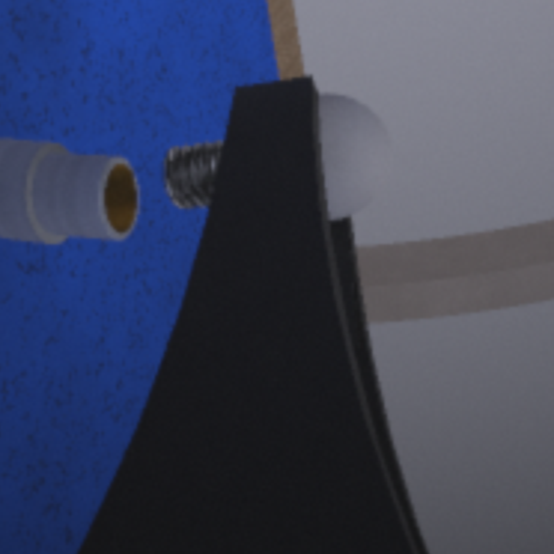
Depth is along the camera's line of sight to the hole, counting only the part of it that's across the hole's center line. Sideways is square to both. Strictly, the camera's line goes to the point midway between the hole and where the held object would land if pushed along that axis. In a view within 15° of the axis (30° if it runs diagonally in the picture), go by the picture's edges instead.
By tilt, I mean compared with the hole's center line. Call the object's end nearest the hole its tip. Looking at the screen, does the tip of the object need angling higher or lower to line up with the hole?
Higher
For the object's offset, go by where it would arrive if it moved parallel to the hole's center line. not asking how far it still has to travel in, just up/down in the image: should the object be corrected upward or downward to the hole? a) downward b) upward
a
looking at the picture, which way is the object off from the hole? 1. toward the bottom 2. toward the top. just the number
2
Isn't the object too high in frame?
Yes
